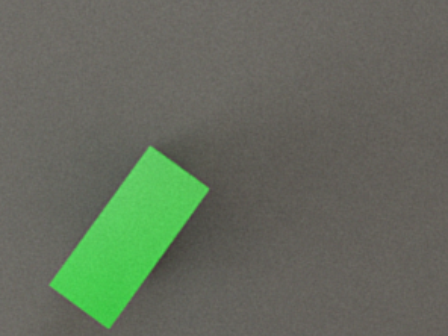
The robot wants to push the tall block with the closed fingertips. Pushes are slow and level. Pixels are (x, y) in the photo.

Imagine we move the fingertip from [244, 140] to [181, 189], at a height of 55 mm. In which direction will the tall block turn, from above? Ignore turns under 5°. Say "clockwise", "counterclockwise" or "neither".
neither
